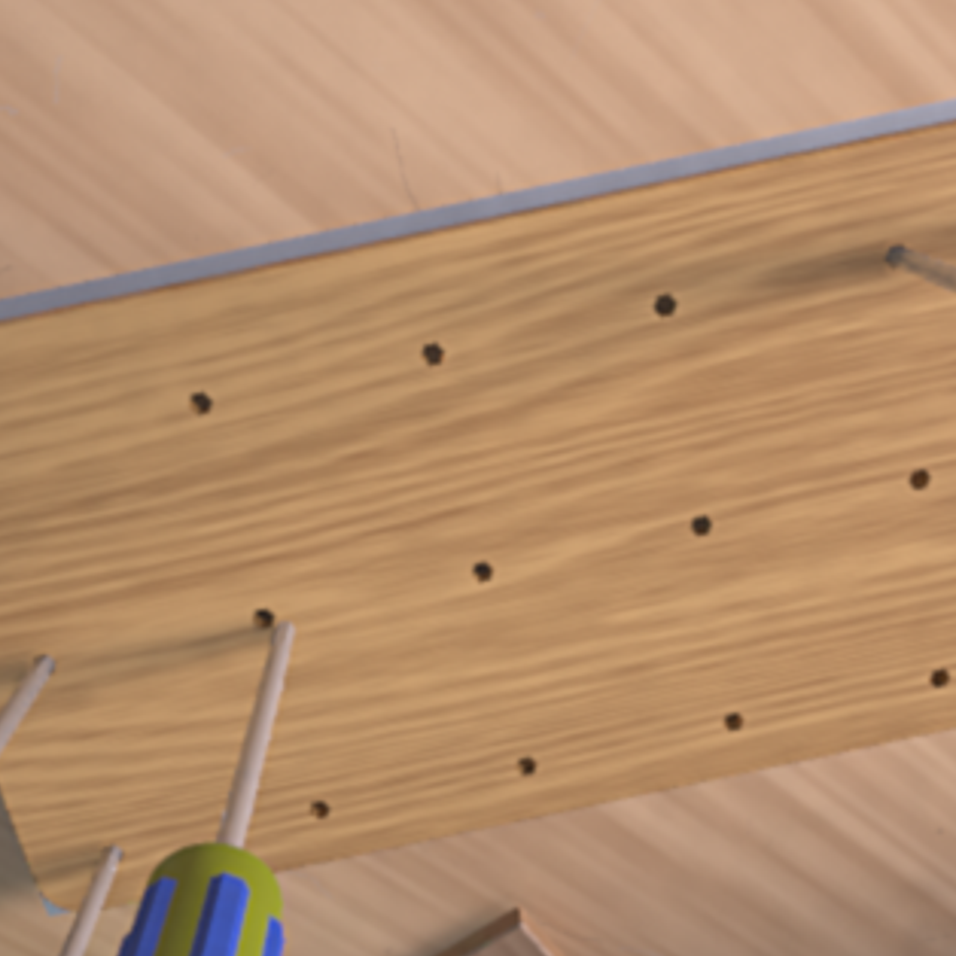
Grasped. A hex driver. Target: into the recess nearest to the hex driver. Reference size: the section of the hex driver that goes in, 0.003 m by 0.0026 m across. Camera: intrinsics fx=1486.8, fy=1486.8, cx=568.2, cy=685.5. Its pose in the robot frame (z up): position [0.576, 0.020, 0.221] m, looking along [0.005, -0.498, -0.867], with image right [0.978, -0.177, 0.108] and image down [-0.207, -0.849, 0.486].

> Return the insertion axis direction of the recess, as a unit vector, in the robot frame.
[0.00, -0.12, -0.99]

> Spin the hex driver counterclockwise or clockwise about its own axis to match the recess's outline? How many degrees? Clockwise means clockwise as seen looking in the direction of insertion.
Unclear from this view: somewhere between 0 degrees and 39 degrees counterclockwise. I'd look again from closer, or from another side.

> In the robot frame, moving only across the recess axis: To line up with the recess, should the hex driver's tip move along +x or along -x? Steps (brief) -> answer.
Move right ≈ -3.6 mm, along [0.87, -0.49, 0.06]
Move farther from the camera ≈ -0.3 mm, along [-0.50, -0.86, 0.11]
x: -3.6 × 0.87 + -0.3 × -0.5 = -3.0 mm
Final answer: -x

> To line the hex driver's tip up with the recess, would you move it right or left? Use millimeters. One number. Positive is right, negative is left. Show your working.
Tip at (285, 629), recess at (263, 618)
Gap along the axis ≈ 1.1 mm
Pushed straight in, it lands at (285, 626)
Its miss has a component of 23.7 px right
Scale that way ≈ 6.65 px/mm
Offset = 23.7 / 6.65 = 3.6 mm
Final answer: -3.6

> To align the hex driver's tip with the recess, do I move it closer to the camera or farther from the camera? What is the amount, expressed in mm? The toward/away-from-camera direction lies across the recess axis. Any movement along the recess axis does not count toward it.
0.3 mm closer

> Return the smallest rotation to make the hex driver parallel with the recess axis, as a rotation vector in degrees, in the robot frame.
[0, 0, 0]

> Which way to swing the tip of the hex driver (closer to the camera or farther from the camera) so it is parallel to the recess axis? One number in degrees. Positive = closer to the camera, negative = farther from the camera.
0

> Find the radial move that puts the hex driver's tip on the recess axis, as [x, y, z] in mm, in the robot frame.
[-2.9, 2.0, -0.2]
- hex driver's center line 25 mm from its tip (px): (268, 691)
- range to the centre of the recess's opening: 23.3 cm
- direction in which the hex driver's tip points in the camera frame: [-0.09, -0.38, 0.92]
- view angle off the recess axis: 21 degrees
